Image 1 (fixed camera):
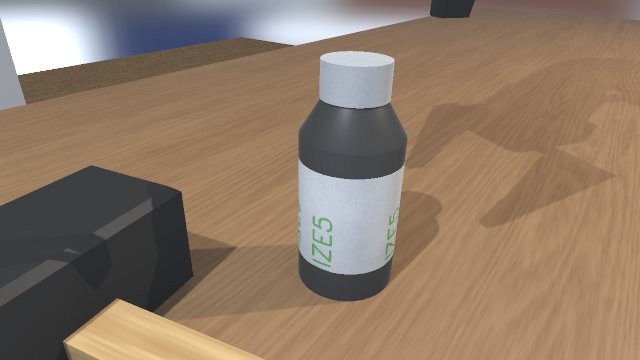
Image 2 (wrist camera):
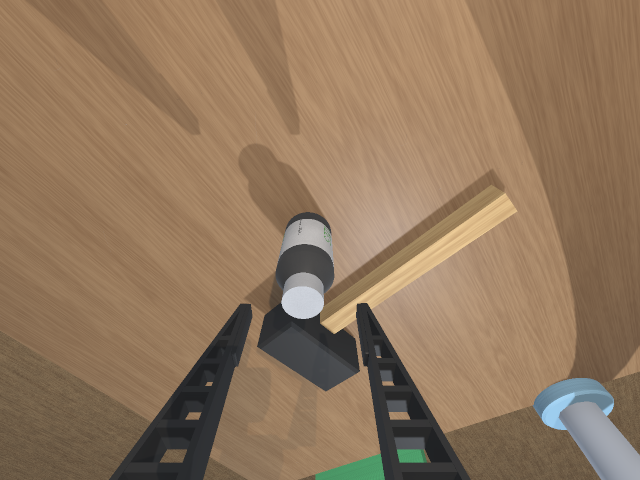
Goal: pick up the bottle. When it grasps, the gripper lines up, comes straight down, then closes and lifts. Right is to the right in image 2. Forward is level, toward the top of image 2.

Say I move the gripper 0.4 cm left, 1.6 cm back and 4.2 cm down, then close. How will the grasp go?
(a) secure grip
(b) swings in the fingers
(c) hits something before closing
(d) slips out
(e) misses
a

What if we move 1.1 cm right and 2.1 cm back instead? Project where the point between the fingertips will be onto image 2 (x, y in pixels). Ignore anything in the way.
[323, 335]

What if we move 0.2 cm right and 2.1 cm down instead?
[308, 287]
